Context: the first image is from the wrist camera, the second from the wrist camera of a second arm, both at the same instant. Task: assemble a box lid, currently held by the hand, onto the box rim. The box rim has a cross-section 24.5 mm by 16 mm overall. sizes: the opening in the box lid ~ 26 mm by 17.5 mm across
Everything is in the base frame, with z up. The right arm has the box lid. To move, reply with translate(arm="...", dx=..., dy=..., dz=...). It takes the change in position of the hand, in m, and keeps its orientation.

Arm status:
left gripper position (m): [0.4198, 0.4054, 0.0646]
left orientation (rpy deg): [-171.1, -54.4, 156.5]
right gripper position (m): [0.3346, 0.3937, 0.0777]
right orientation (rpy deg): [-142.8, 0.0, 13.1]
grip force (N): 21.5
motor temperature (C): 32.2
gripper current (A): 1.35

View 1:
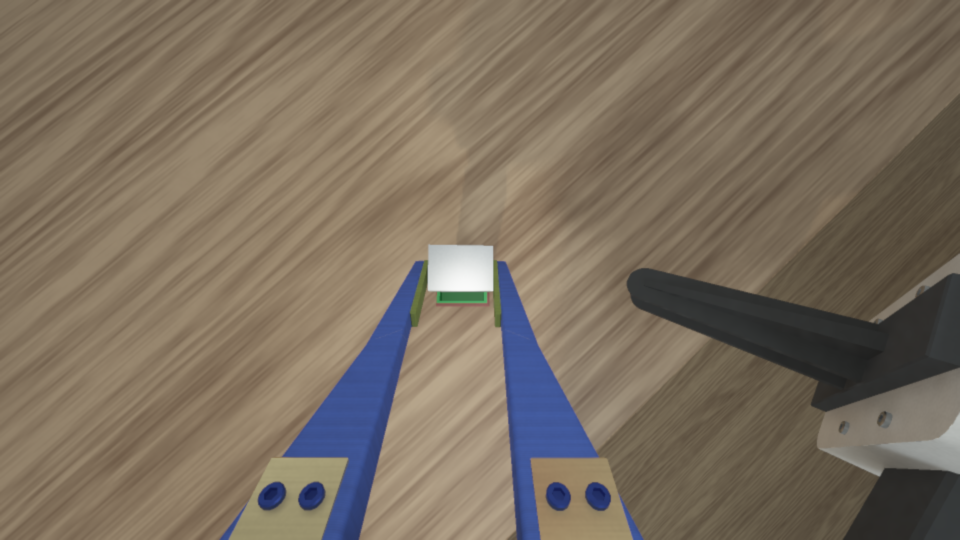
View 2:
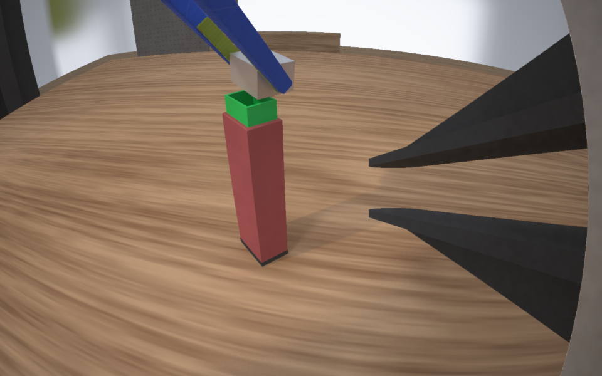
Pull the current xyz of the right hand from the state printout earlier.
[0.3346, 0.3937, 0.0777]
